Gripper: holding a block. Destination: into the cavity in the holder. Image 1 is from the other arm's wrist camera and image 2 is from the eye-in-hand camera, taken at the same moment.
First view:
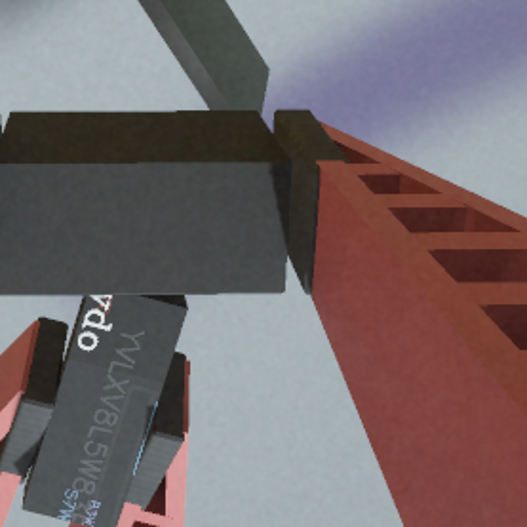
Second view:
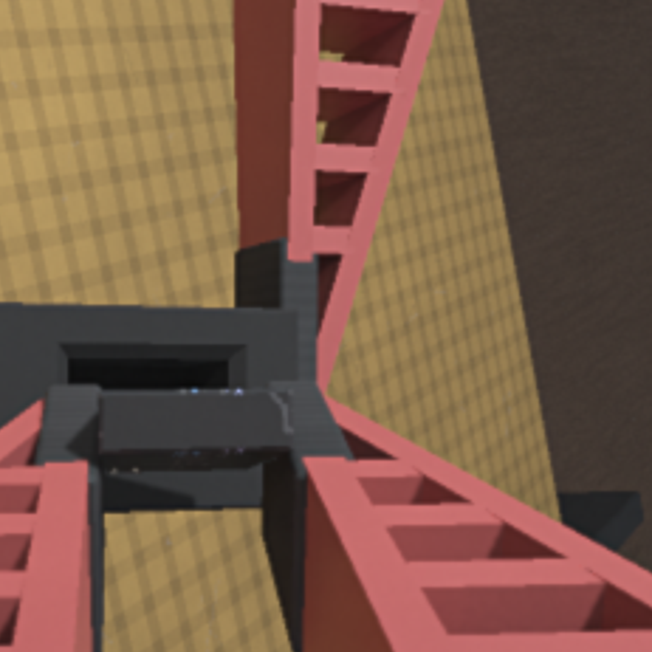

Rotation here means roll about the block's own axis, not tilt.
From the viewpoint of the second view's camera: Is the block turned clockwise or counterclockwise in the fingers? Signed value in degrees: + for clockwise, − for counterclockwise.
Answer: 0
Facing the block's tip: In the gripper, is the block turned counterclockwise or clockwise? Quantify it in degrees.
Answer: 0 degrees
